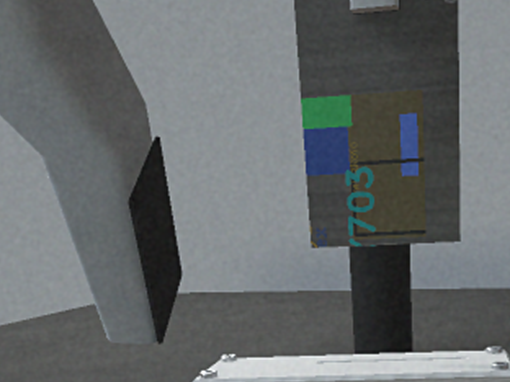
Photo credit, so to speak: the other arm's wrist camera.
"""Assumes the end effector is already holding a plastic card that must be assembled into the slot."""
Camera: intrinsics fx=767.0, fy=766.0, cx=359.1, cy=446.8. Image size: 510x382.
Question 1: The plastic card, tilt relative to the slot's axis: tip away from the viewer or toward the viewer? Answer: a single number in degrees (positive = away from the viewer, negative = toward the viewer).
1
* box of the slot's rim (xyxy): [318, 357, 466, 362]
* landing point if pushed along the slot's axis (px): [389, 358]

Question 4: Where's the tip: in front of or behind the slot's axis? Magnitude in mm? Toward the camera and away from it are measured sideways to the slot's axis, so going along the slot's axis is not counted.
Unclear from this view: probably between 4 mm in front and 9 mm behind. A closer look or another angle would help.
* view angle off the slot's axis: 78°

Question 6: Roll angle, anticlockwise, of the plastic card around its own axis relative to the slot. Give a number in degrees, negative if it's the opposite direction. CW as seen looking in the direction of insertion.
-3

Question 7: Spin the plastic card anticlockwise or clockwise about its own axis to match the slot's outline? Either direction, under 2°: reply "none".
anticlockwise
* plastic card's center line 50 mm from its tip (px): [378, 93]
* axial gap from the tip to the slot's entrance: 41 mm
